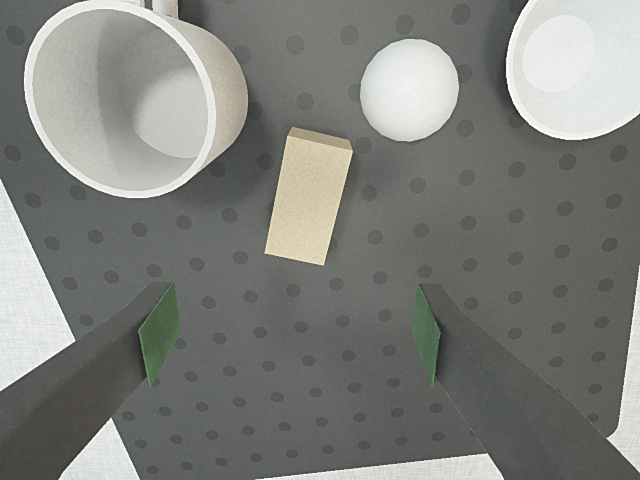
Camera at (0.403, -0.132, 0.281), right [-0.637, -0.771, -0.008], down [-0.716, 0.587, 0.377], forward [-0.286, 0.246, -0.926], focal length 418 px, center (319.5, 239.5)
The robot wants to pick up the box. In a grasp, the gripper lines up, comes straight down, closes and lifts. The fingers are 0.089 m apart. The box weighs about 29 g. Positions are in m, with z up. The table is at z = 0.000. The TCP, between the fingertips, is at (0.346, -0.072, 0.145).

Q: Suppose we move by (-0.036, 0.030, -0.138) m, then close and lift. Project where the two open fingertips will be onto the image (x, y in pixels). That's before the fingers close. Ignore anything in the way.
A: (247, 263) and (370, 263)

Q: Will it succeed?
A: No.
